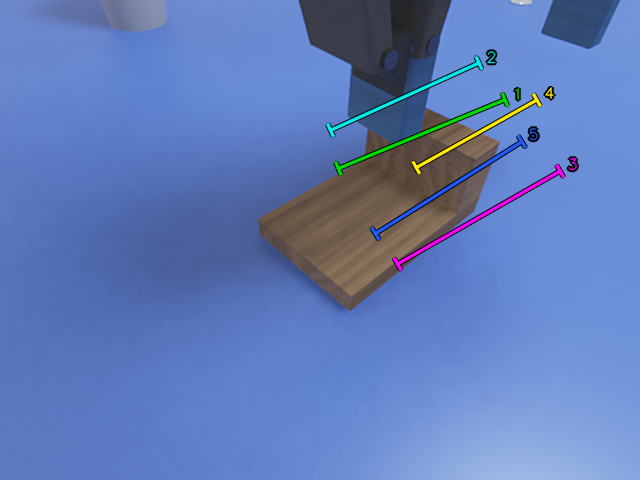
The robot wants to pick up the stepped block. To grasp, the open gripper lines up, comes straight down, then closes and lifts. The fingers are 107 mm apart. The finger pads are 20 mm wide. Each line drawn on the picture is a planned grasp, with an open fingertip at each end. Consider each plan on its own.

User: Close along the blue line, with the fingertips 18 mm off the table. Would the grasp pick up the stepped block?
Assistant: Yes.

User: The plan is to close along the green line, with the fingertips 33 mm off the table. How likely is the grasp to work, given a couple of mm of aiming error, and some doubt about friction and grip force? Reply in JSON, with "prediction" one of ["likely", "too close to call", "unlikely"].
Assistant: {"prediction": "likely"}
